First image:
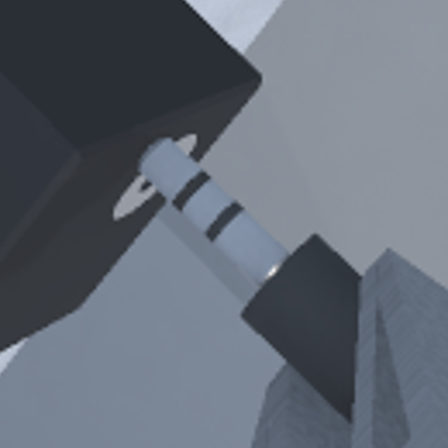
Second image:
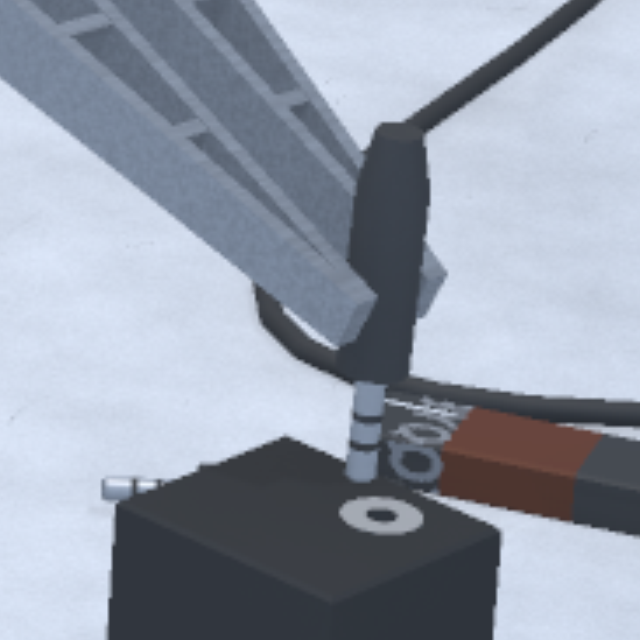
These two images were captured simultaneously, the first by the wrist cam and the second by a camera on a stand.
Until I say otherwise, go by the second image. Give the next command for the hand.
Move the held component 2.8 mm right and 9.2 mm to the near side. Then push it straight in.
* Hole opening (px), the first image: (155, 175)
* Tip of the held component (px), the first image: (150, 150)
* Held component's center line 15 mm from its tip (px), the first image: (288, 283)
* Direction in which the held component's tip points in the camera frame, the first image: [-0.73, -0.65, 0.21]
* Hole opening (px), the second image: (381, 515)
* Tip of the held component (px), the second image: (359, 478)
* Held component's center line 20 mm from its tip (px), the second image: (377, 320)
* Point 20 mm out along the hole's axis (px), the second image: (394, 353)
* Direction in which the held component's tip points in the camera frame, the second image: [-0.07, 0.94, 0.33]
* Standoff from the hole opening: 0.2 mm
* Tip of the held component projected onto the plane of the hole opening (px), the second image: (359, 479)
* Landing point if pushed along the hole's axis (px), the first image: (148, 148)
